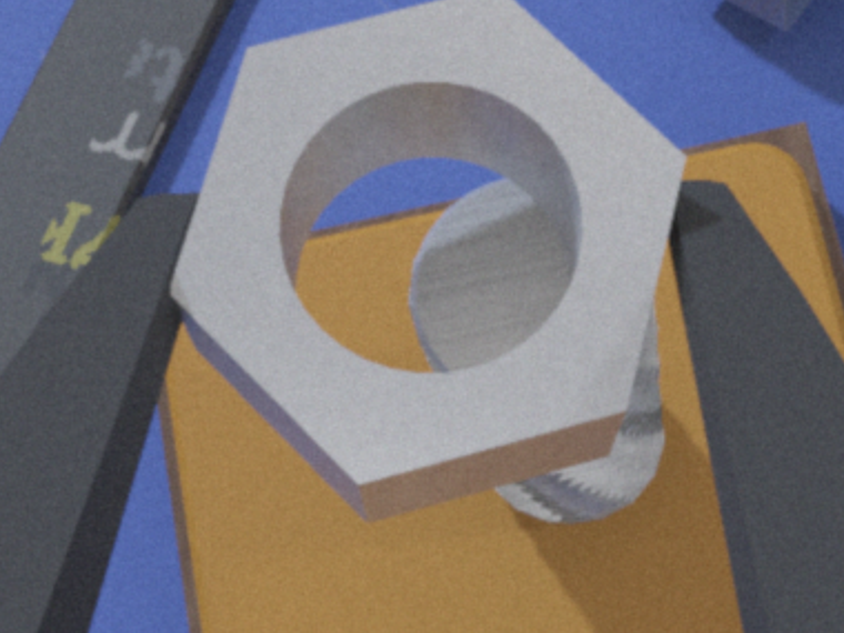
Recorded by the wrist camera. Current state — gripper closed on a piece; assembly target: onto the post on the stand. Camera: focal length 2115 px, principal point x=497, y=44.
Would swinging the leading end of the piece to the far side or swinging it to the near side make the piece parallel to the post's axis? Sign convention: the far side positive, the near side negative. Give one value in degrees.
-3
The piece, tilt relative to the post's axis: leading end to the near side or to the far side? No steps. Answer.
Far side
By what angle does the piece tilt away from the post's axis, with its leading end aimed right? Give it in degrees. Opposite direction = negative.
-6
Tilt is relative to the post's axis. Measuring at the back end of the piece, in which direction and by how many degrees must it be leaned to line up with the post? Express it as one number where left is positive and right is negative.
+6°
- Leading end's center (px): x=432, y=287
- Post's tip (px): x=529, y=288
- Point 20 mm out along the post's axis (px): x=501, y=191
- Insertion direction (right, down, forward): [0.09, 0.37, 0.92]
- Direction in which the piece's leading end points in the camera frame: [-0.02, 0.37, 0.93]
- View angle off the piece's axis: 15°
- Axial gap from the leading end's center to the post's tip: 5.6 mm
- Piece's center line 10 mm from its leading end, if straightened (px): x=412, y=240
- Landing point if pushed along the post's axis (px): x=442, y=310
